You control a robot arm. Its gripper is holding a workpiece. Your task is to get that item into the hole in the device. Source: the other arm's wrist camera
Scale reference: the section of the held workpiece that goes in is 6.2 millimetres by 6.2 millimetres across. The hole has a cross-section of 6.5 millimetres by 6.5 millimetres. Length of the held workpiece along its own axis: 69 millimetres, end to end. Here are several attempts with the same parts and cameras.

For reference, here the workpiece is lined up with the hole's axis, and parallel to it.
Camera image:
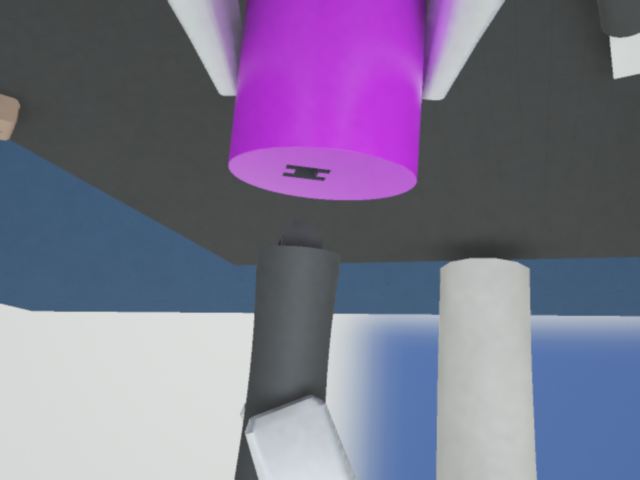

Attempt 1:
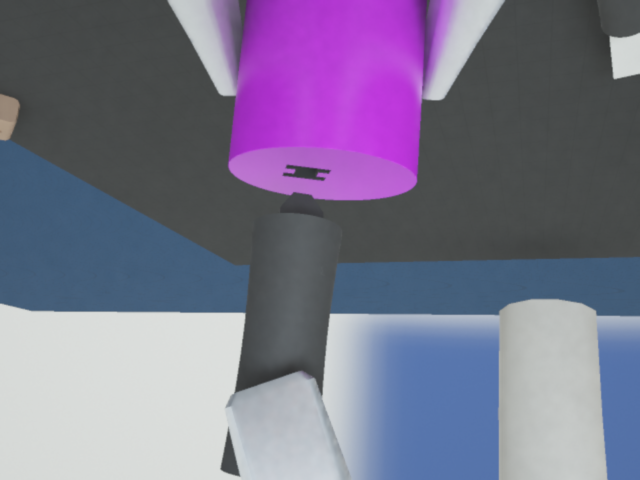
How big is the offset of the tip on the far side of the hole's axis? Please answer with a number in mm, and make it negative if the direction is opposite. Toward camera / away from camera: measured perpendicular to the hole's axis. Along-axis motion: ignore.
-6.0
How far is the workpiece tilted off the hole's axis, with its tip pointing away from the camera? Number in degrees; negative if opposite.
5
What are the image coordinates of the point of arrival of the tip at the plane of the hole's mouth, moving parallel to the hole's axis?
[304, 161]

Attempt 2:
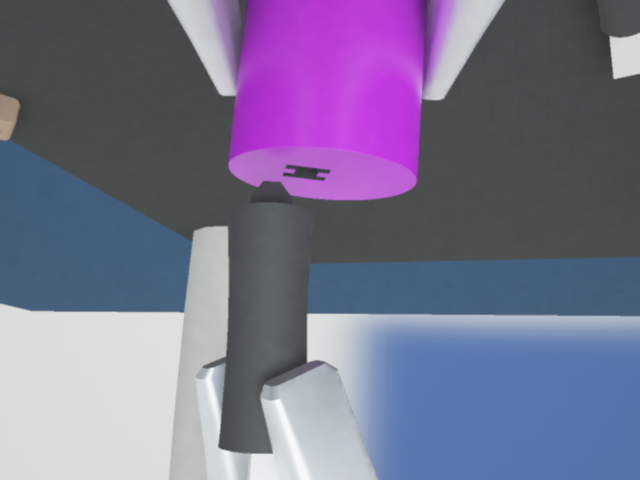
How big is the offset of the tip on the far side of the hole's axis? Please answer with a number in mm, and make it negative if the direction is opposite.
-2.0
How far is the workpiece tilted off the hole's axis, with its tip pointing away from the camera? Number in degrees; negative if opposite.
2
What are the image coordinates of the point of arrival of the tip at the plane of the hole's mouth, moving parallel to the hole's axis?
[273, 166]

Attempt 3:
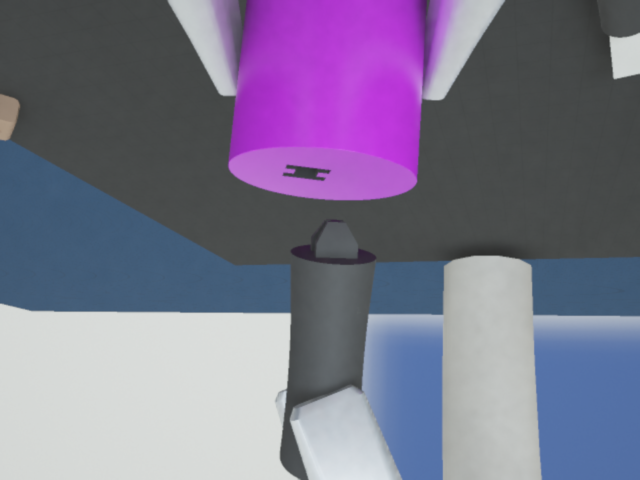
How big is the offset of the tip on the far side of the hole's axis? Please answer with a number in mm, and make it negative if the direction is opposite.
-3.6
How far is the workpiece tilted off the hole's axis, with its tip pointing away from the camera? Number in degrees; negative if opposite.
-19
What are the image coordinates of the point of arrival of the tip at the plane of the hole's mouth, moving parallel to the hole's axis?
[339, 169]

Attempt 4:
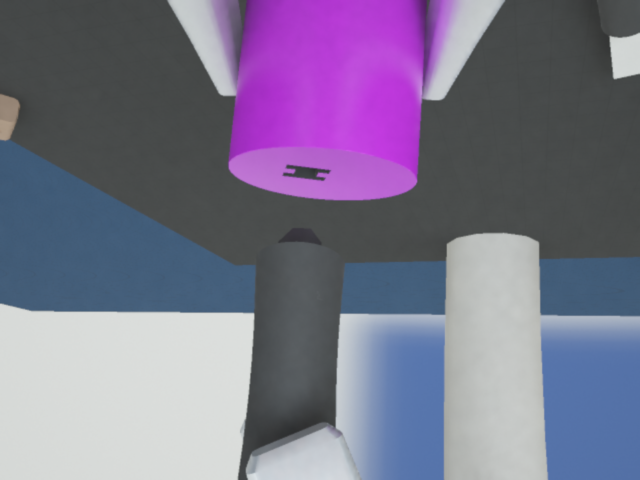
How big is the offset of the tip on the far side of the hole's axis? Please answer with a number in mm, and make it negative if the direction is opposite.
-3.9
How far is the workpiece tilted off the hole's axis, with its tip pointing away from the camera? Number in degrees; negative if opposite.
15
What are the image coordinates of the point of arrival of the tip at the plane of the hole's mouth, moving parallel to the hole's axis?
[308, 166]

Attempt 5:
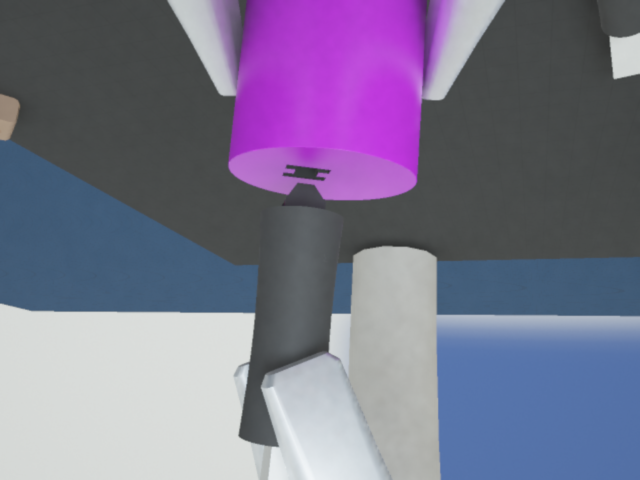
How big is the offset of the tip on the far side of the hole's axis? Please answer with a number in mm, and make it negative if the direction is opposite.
0.1
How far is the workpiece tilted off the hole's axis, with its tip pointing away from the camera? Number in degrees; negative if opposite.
0
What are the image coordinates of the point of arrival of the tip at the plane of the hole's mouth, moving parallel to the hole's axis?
[305, 173]

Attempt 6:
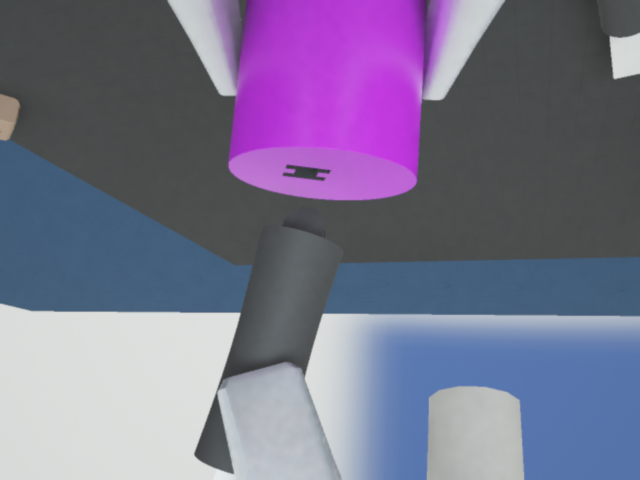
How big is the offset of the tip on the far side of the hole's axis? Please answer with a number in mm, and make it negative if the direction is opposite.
-1.5
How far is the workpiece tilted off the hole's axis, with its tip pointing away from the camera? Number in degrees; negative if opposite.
2
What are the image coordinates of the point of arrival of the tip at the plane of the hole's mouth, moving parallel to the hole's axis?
[314, 171]

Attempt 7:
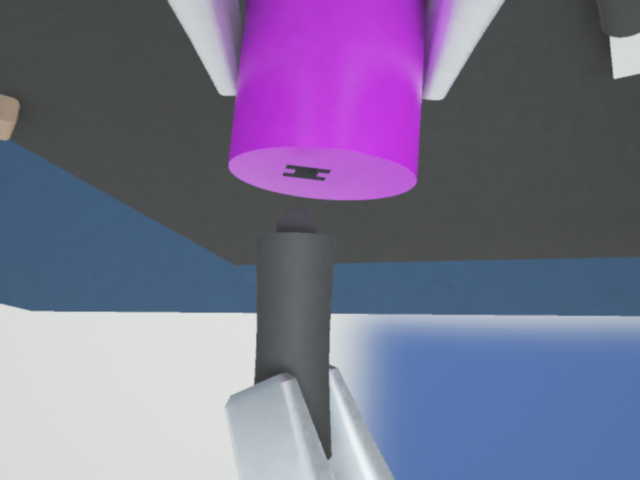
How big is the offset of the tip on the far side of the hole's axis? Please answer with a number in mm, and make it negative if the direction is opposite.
3.0
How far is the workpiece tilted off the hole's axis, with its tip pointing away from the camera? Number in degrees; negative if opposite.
-3
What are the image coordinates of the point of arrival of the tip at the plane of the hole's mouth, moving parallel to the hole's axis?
[299, 177]
